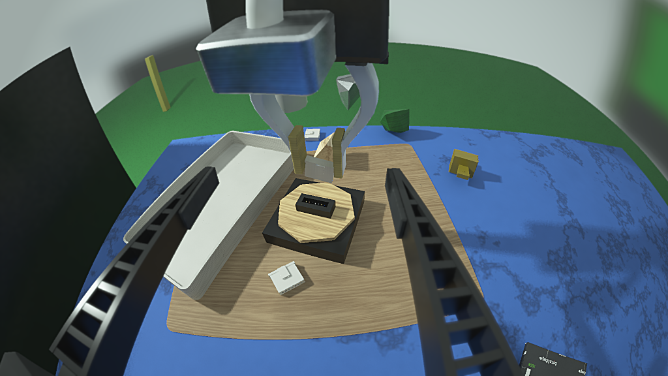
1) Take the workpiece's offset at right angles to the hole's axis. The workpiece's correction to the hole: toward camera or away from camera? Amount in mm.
Toward camera, 4 mm.
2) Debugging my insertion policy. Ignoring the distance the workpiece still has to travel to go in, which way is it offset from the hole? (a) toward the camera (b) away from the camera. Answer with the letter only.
b
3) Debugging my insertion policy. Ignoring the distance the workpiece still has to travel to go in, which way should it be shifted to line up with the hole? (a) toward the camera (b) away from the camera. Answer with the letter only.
a
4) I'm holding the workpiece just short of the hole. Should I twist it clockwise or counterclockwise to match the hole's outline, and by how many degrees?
Clockwise, 6 degrees.
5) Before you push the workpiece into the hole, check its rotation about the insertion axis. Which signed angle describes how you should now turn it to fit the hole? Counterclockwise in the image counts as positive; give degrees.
-6°
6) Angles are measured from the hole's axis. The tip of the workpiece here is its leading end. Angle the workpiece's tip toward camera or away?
toward
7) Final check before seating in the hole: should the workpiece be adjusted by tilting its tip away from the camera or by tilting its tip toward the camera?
It should be adjusted by tilting its tip 13° toward the camera.
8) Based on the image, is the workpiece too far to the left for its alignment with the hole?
No
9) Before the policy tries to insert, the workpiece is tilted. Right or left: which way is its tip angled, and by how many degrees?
Left, 9 degrees
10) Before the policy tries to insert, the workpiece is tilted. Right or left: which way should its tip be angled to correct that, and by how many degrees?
Right, 9 degrees
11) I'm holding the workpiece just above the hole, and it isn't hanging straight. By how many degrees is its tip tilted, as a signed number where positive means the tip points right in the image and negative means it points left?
-9°
